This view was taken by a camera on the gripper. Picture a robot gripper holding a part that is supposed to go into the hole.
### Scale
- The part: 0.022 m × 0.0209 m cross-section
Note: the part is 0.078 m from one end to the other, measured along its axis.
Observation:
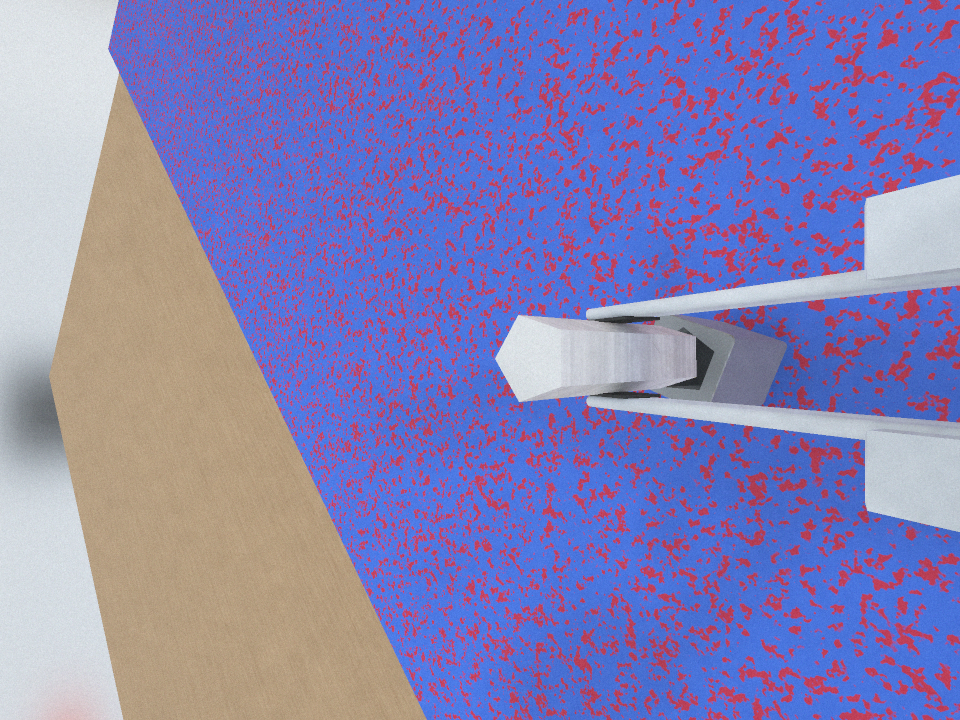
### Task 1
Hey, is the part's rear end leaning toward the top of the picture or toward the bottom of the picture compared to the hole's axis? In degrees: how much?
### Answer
1 degree down
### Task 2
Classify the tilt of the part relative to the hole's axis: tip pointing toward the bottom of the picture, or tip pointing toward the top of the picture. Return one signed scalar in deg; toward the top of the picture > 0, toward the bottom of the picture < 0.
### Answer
1
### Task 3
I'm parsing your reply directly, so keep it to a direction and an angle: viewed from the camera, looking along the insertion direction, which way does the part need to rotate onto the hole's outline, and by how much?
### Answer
clockwise 21°
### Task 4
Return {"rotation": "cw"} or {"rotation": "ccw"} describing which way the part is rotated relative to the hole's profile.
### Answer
{"rotation": "ccw"}
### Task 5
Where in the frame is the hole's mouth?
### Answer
[681, 360]
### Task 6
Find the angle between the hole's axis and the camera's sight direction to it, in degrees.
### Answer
24
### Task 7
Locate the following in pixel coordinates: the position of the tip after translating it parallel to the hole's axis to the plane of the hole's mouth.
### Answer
[682, 357]
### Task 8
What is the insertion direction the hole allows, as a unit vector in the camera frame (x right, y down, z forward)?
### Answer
[0.69, 0.01, 0.73]
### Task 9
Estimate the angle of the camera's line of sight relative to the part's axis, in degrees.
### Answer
25
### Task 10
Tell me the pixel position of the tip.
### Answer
[669, 357]
